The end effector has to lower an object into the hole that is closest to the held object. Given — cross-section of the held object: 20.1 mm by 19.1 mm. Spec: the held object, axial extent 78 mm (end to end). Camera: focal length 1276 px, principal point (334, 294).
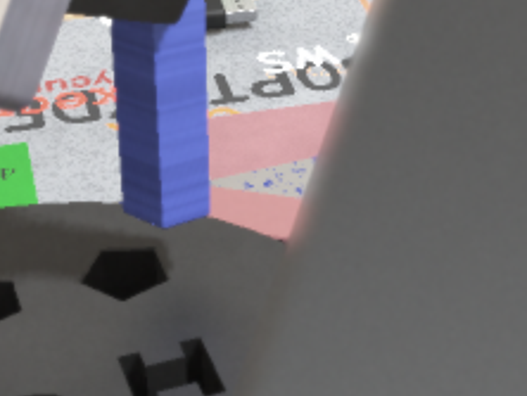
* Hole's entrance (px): (125, 271)
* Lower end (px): (168, 209)
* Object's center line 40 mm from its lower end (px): (160, 46)
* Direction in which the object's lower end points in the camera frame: [-0.03, 0.84, 0.54]
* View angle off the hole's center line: 53°
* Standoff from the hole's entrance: 15 mm
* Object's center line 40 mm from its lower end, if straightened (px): (155, 55)
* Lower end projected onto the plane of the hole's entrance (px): (172, 261)
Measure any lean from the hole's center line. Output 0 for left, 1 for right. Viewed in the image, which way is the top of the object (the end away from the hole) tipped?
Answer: 1
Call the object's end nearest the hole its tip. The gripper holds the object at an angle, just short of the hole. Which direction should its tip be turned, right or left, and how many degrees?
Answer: Right, 2 degrees
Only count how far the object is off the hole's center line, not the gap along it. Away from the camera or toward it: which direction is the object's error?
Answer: Away from the camera.
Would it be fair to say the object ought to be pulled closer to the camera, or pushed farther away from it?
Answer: pulled
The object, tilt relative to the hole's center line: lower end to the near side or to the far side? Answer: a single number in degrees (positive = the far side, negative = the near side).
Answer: -6
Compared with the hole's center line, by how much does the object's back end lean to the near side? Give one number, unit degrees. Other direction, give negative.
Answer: -6
